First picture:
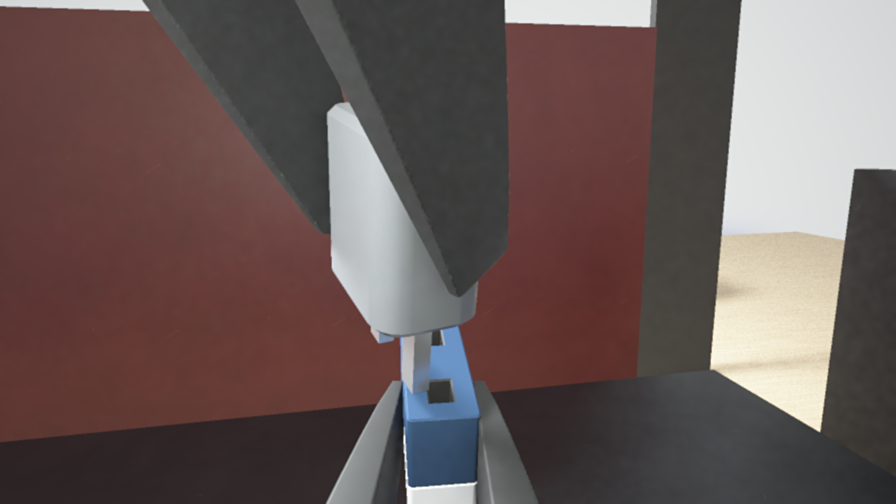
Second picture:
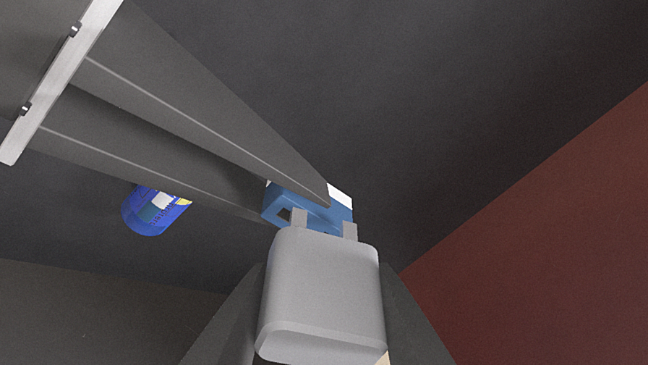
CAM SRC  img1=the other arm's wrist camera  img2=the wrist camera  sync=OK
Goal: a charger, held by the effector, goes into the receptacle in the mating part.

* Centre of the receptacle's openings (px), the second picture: (308, 228)
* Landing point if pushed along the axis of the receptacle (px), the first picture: (397, 360)
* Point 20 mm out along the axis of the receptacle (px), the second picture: (306, 264)
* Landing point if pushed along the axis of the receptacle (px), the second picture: (323, 217)
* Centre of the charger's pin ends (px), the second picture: (323, 217)
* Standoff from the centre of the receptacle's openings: 0.3 mm
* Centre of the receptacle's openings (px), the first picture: (435, 361)
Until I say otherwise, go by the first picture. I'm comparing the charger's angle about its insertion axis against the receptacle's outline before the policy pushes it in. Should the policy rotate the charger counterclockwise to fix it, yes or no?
No.
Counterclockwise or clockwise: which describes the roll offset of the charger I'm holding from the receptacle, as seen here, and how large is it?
Counterclockwise, 19.4°.
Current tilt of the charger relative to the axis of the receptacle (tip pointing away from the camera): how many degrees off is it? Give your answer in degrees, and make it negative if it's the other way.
-1.2
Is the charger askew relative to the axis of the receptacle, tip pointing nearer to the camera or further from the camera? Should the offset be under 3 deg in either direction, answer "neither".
neither
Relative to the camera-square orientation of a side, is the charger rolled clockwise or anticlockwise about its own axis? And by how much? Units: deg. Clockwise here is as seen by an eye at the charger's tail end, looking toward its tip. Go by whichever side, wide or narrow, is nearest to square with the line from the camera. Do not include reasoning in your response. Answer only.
21.9 deg anticlockwise
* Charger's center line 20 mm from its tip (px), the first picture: (399, 286)
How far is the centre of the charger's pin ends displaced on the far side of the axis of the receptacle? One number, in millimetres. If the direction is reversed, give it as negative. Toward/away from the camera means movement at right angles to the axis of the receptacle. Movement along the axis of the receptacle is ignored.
0.6
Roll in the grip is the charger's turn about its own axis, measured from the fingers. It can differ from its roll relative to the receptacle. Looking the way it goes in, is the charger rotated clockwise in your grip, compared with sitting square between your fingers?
Yes
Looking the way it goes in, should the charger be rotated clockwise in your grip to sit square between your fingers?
No
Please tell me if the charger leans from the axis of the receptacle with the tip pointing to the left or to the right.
Left
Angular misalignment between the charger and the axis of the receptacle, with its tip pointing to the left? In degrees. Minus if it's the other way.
2.1
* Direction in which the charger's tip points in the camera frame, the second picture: [0.02, -0.65, 0.76]
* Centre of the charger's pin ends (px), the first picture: (397, 359)
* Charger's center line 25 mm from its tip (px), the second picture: (322, 265)
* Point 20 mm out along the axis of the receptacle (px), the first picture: (436, 289)
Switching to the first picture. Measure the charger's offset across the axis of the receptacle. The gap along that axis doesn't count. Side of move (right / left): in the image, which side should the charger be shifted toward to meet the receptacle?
Right
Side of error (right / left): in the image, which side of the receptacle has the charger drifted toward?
Left
